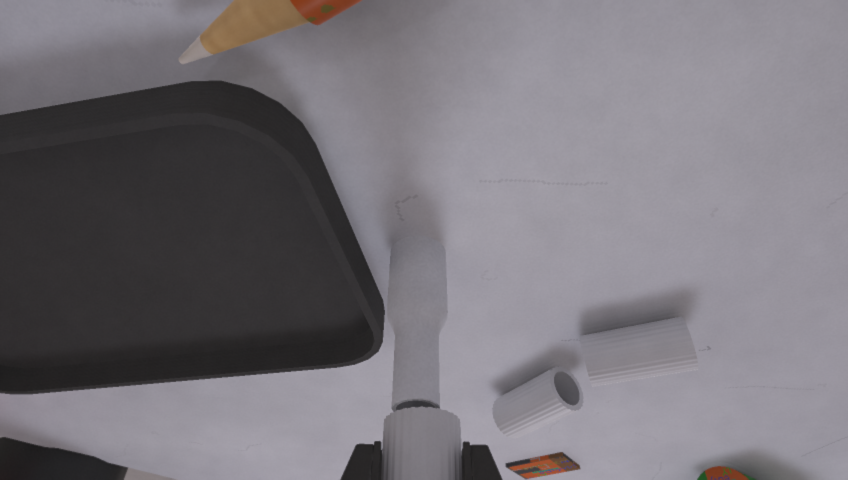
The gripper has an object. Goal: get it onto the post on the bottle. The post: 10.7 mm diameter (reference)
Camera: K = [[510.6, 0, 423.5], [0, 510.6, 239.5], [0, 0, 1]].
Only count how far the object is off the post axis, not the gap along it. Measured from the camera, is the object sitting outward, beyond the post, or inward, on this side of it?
Outward
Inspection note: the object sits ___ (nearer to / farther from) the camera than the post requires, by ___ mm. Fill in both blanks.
Farther from, 1.0 mm
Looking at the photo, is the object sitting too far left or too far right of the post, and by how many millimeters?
Too far right, 1.4 mm
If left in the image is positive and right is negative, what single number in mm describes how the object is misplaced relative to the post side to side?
-1.4 mm
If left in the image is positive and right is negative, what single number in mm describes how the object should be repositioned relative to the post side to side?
+1.4 mm
